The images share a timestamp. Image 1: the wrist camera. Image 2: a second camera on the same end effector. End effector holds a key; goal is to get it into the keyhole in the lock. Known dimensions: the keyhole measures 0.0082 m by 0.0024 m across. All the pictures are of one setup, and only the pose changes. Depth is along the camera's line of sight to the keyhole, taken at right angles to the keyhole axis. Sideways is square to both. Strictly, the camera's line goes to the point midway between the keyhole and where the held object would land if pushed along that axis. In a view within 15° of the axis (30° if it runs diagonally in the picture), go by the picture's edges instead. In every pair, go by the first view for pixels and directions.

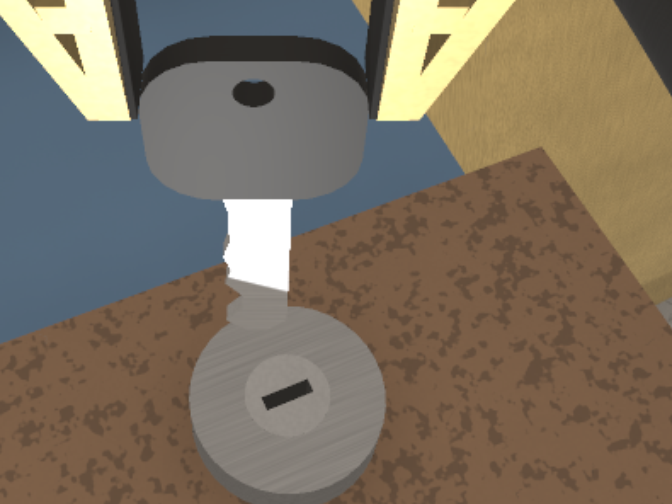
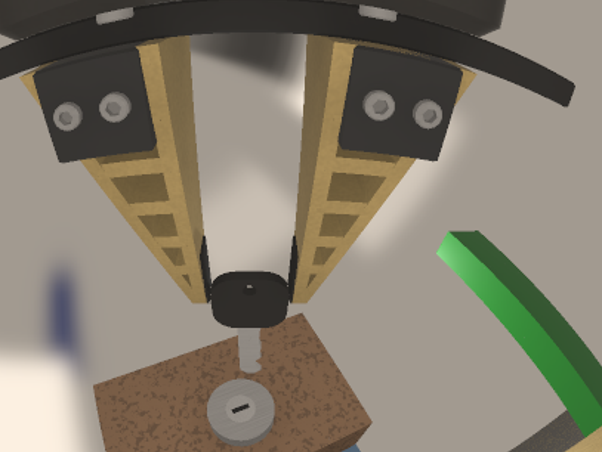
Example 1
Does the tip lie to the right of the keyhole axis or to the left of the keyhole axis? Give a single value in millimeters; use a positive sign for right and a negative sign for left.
-5
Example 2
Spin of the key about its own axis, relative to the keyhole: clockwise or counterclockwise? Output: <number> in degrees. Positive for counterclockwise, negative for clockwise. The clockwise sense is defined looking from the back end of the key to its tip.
-23
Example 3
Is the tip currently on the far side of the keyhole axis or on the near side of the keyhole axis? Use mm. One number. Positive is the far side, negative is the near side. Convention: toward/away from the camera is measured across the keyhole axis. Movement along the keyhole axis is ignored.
-3
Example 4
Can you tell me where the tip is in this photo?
[256, 323]

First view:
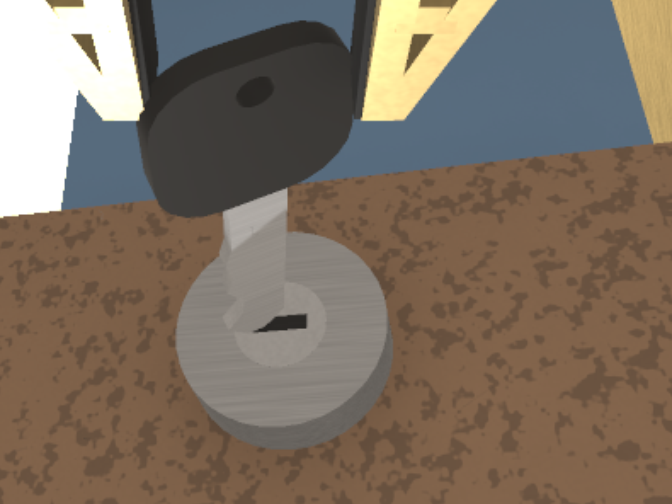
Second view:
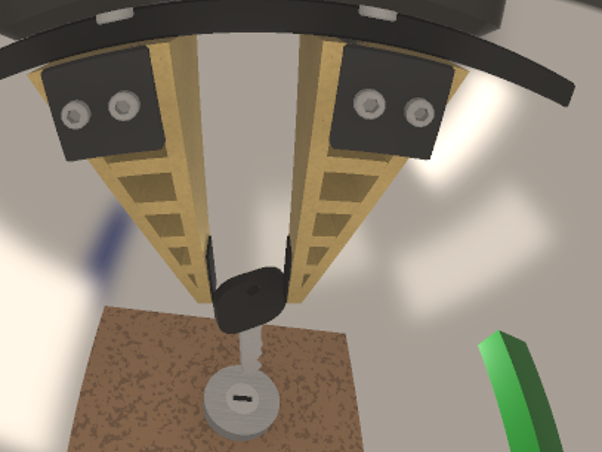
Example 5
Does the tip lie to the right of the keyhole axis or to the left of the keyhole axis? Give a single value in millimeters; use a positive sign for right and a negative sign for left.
-3
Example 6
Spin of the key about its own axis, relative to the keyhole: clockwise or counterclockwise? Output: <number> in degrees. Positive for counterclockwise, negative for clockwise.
24
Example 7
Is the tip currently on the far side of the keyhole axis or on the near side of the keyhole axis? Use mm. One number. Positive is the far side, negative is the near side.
-6
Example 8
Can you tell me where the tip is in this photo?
[253, 323]

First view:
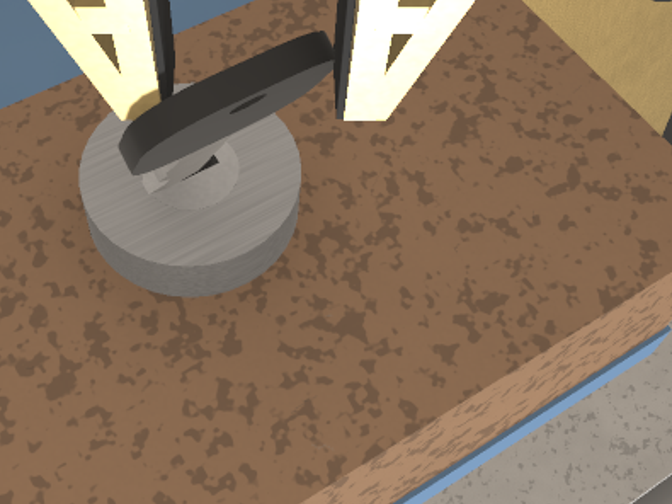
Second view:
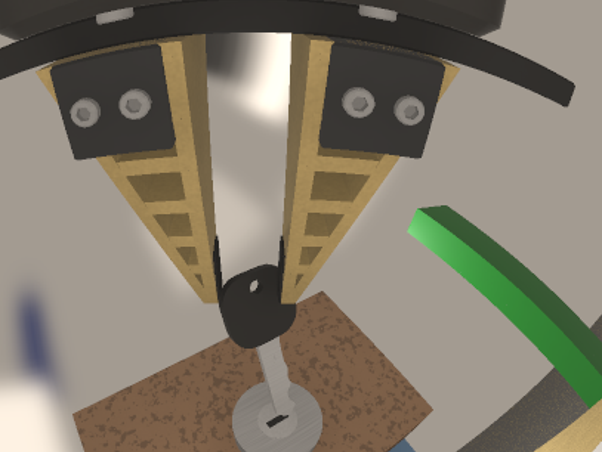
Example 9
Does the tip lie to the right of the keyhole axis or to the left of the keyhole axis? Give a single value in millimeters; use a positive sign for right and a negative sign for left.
-3
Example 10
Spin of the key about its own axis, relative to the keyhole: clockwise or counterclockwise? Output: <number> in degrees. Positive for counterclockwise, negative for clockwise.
0
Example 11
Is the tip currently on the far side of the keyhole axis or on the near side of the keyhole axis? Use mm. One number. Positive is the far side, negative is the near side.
-2
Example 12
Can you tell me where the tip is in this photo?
[167, 179]

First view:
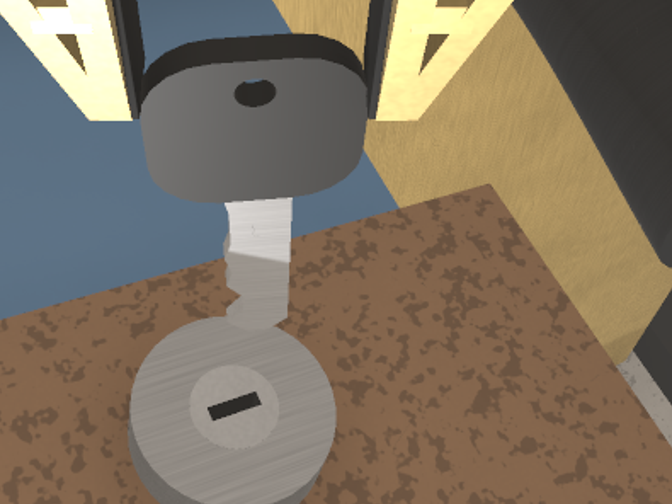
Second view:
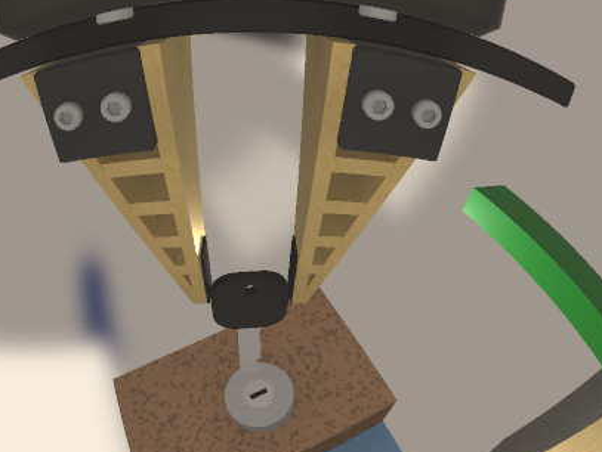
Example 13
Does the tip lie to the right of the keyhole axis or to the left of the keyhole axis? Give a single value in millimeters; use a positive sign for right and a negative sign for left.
0
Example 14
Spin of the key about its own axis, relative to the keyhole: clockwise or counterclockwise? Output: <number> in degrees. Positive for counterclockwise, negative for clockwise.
-18
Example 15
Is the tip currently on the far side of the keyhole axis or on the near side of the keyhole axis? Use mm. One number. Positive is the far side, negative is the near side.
0
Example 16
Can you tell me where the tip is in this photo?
[256, 323]

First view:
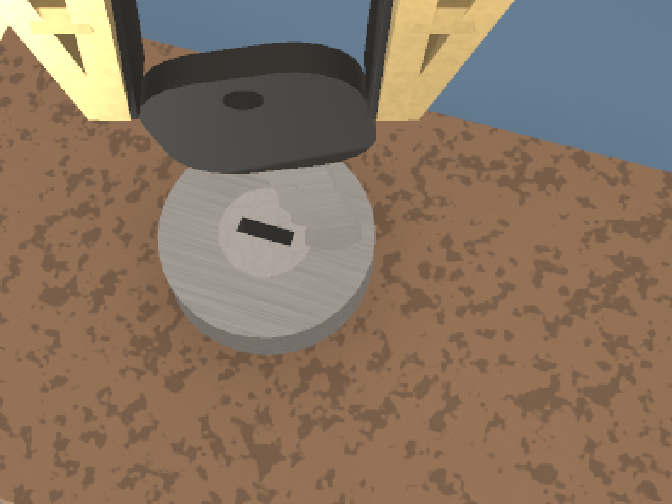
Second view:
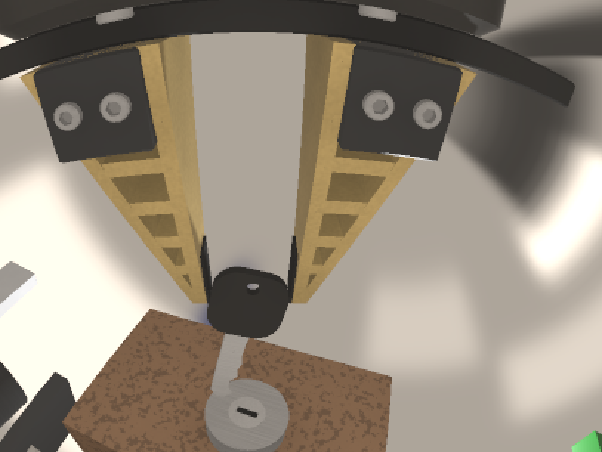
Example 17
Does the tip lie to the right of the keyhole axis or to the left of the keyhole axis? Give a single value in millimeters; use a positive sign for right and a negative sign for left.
10
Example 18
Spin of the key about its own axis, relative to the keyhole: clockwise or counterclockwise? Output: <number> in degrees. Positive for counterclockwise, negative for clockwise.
19
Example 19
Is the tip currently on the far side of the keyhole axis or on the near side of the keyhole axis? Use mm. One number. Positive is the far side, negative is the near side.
-5
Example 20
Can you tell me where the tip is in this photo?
[336, 241]
